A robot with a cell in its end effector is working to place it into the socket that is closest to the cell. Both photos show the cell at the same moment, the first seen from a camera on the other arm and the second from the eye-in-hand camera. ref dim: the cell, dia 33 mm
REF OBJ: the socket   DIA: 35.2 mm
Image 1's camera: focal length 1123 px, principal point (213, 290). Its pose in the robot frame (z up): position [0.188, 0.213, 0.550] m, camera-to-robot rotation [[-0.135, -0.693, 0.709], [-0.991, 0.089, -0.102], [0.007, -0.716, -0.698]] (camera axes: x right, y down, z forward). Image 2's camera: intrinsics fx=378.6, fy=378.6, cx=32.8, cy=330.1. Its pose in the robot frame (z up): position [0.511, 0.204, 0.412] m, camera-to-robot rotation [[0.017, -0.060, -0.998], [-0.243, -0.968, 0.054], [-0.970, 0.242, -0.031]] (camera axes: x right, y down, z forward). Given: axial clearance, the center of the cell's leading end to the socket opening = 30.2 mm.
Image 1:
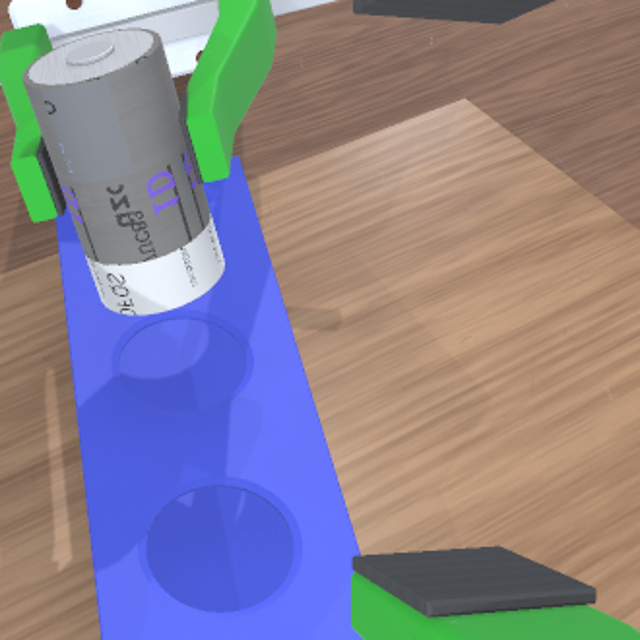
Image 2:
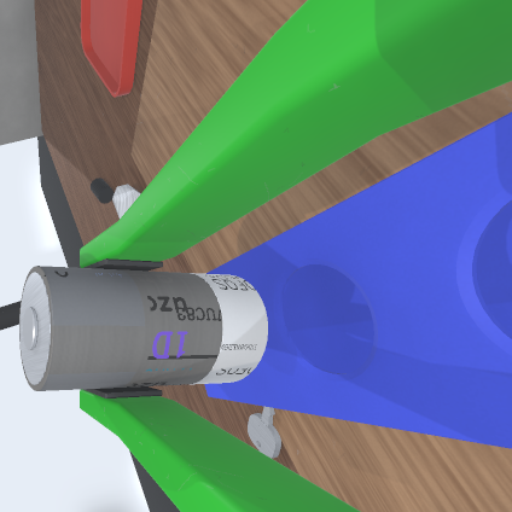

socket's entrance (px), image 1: (182, 360)
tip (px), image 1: (162, 279)
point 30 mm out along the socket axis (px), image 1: (181, 281)
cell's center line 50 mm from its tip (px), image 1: (104, 100)
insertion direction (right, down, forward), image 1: [-0.01, 0.72, 0.70]
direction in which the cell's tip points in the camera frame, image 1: [0.24, 0.83, 0.50]
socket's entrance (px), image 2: (317, 320)
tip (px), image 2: (223, 328)
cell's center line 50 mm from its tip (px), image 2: (71, 328)
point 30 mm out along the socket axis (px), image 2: (226, 343)
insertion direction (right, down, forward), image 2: [0.97, -0.24, 0.03]
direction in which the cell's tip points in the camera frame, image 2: [0.96, 0.00, 0.27]
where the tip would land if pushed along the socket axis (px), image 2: (315, 305)
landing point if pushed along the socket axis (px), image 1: (165, 358)
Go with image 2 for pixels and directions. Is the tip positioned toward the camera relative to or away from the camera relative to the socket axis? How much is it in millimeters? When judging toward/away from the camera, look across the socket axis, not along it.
toward, 1.5 mm
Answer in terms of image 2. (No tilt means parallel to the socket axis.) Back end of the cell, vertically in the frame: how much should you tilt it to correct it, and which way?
11°, down
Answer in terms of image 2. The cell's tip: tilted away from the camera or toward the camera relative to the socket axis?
away
